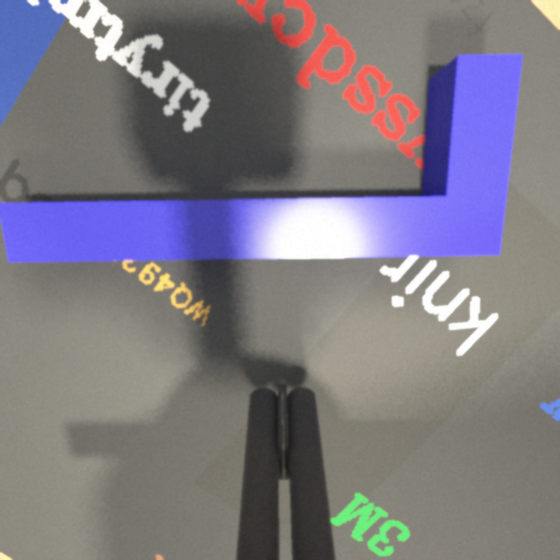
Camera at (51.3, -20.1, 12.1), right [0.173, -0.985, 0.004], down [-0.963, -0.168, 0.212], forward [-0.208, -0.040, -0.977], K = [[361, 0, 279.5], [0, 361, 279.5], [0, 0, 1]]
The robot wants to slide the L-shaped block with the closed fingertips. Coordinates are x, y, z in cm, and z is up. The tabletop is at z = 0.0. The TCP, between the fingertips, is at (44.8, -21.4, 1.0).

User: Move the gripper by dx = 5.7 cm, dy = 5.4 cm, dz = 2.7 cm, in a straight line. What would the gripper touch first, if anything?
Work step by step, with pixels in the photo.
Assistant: Path of the gripper's tip: (282, 400) to (96, 201)
Height above the table: 1.0 cm to 3.7 cm
Nothing is in the way.
Answer: Nothing

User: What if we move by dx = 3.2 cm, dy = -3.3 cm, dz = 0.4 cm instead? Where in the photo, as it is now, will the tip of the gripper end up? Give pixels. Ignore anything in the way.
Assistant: (405, 333)
